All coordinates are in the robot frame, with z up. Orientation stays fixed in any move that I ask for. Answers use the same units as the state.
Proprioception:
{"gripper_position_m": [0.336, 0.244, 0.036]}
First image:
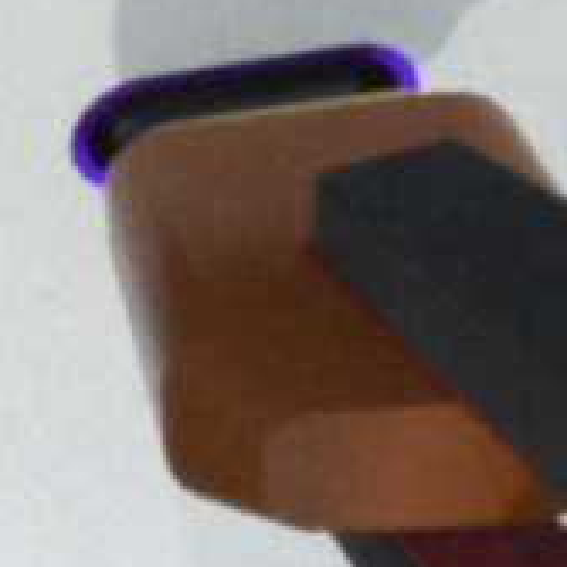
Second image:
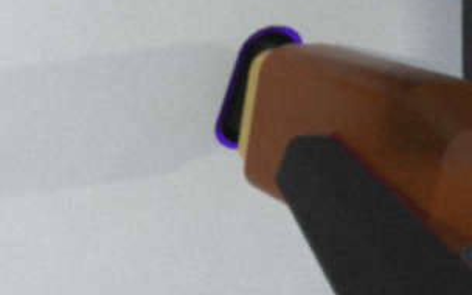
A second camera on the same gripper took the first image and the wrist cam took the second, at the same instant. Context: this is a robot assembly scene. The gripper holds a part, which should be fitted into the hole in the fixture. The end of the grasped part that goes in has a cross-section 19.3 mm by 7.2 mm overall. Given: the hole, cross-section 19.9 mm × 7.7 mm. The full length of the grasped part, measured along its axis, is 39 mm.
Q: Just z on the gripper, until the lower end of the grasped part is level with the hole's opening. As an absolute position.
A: [0.336, 0.244, 0.032]
